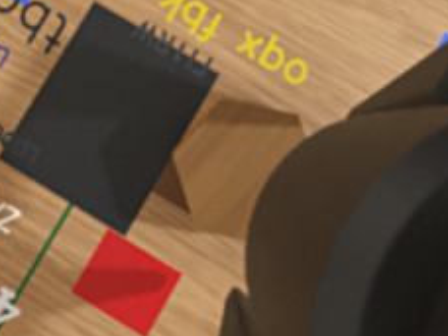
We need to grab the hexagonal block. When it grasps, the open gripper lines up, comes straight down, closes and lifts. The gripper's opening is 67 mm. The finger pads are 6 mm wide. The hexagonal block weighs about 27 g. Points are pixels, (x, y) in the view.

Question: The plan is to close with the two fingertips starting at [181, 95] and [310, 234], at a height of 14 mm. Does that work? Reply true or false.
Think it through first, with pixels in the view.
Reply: Way in: clear.
The fingers overlap it by 12 mm from their tips.
Width at the pads: 45 mm
Once gripped, the pads press on it about 5° from head-on.
Weight: about 27 g
Center of mass: [242, 169], 2 mm horizontally from the middle of where it's gripped
The pads can hold that.
Answer: true
